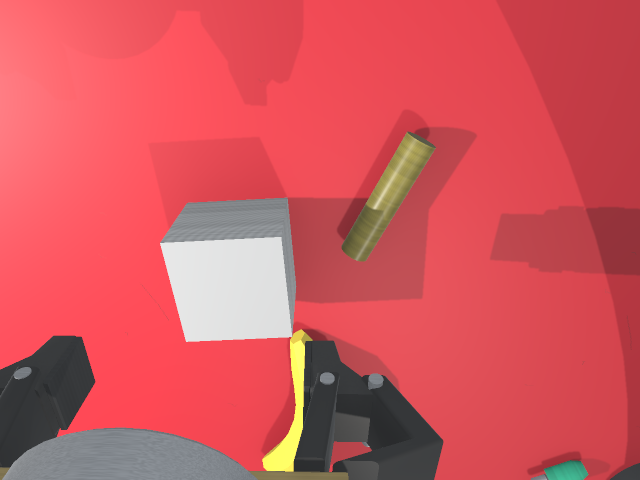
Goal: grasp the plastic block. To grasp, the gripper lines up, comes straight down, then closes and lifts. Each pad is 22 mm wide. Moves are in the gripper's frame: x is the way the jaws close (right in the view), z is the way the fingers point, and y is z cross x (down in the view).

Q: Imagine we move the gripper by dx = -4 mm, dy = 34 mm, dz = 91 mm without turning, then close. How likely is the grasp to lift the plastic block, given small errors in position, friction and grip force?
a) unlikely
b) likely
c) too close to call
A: b

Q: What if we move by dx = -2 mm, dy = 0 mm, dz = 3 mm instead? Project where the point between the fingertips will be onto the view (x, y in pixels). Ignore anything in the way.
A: [195, 356]

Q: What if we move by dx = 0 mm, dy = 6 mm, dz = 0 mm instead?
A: [199, 373]
